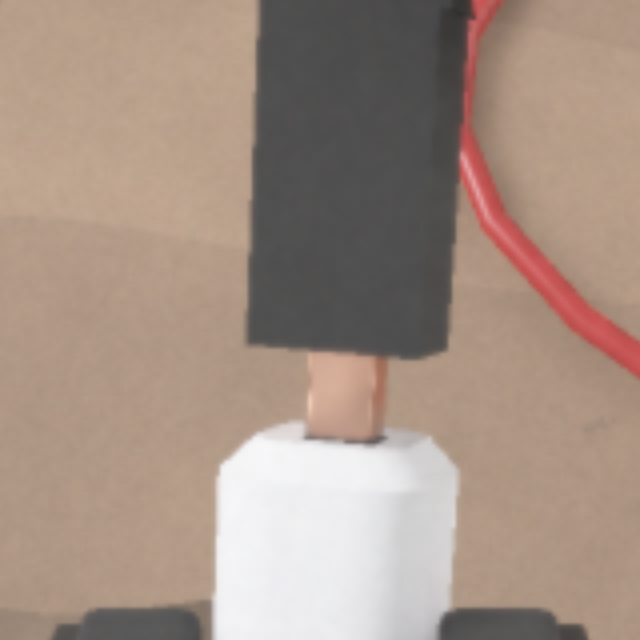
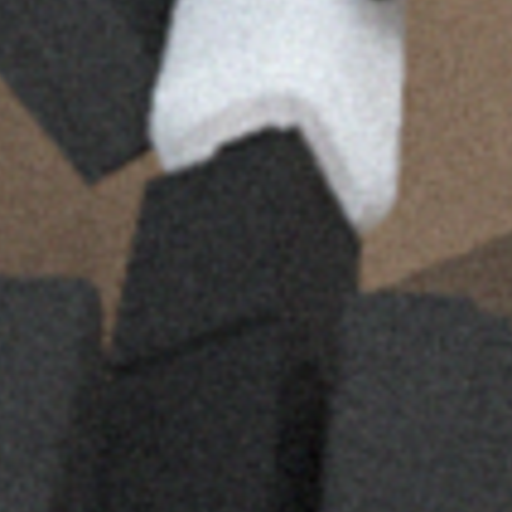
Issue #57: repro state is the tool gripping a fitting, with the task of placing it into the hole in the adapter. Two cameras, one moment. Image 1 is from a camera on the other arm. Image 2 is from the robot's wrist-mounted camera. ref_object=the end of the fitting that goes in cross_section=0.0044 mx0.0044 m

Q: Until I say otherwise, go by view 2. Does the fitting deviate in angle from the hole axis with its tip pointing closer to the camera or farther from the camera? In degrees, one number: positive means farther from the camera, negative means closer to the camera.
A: 0.0
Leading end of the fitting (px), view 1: [345, 435]
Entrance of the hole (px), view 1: [345, 438]
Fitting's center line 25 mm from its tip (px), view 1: [366, 34]
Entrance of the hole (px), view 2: [260, 164]
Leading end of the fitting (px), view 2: [261, 165]
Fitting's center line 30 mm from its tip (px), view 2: [222, 438]
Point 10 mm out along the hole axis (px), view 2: [249, 246]
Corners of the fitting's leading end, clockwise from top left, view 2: [217, 150], [275, 128], [303, 179], [246, 201]
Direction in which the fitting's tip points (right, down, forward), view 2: [0.01, -0.62, 0.78]
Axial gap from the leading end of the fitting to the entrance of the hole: 0 mm
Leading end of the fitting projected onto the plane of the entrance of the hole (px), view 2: [261, 164]
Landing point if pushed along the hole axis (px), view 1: [345, 437]
